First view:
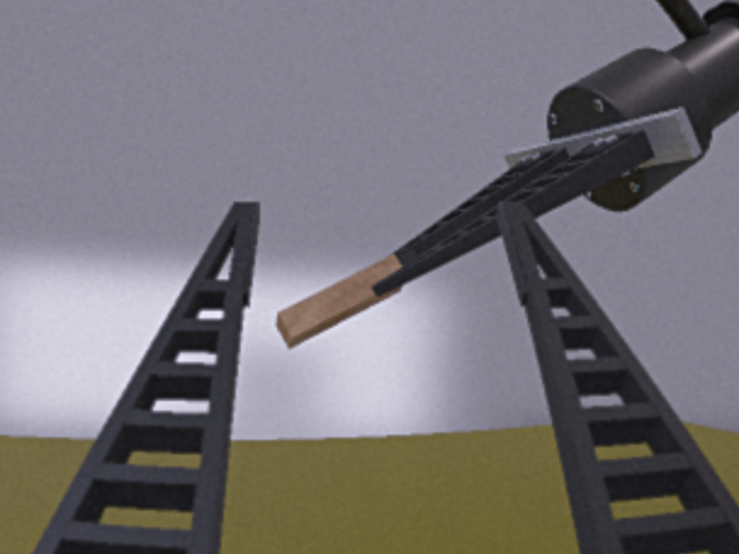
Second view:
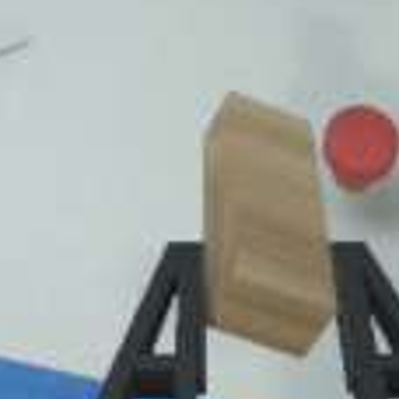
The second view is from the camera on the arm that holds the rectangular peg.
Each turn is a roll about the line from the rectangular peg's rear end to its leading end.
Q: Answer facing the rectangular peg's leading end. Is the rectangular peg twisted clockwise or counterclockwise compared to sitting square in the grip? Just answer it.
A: counterclockwise

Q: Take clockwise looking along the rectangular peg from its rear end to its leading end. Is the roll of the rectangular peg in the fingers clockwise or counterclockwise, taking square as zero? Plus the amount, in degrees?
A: clockwise, 25°

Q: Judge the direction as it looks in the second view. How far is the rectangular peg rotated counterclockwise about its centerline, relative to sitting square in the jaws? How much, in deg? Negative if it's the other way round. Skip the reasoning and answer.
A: -25

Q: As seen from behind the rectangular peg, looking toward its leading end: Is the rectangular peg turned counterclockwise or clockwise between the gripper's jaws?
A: clockwise
